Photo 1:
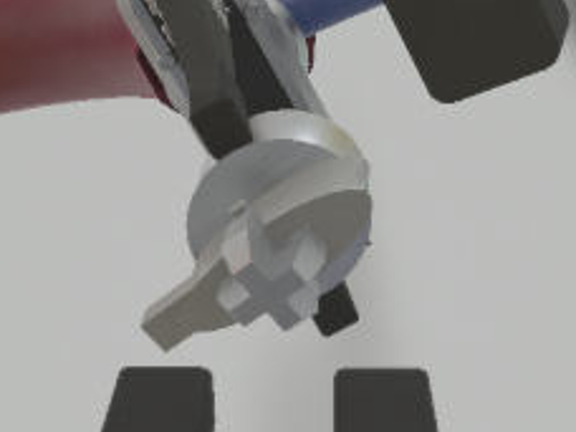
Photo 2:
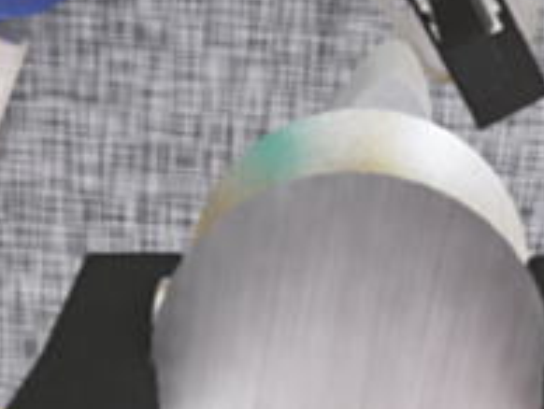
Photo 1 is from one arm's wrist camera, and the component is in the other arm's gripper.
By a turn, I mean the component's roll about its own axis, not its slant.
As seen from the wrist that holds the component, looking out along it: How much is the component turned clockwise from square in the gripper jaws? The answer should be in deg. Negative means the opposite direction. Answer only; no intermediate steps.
9.8

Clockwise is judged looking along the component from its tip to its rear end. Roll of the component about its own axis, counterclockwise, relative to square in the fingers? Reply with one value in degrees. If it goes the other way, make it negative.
9.8

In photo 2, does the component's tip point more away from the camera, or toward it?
away
